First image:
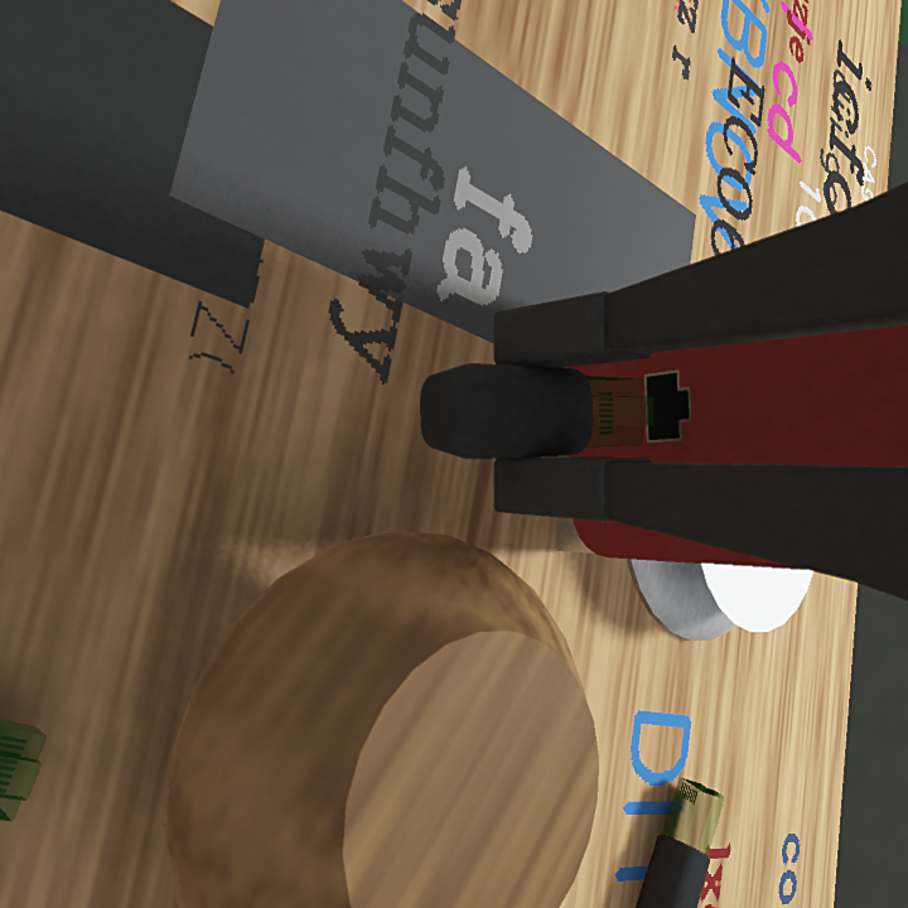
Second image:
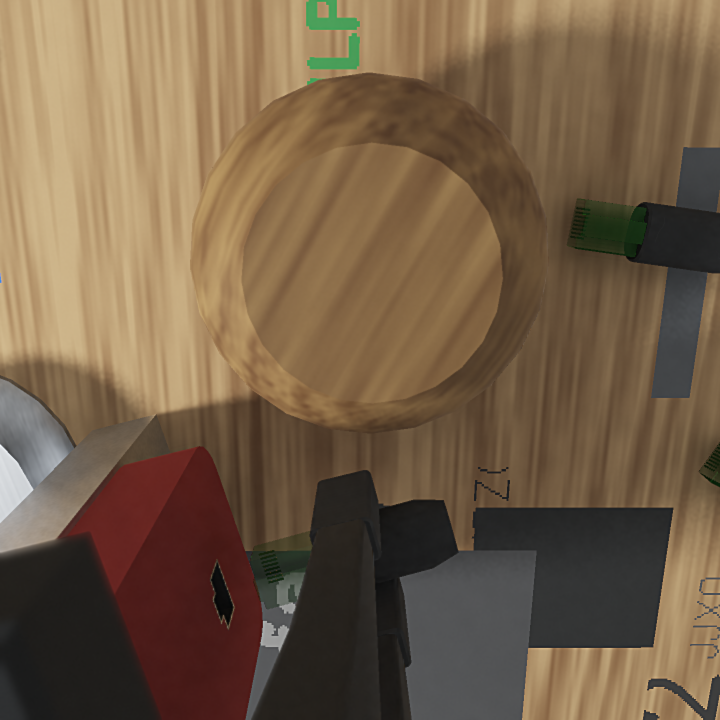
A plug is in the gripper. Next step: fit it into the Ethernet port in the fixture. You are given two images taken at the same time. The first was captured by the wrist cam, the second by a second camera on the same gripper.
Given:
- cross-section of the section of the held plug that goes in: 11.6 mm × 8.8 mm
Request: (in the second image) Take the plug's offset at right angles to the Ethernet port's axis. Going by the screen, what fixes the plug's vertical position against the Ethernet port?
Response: Bring it lower

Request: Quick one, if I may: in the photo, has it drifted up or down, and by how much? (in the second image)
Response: Up, 1.5 mm

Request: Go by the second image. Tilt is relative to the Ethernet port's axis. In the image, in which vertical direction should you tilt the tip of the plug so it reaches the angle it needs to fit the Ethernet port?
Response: Up
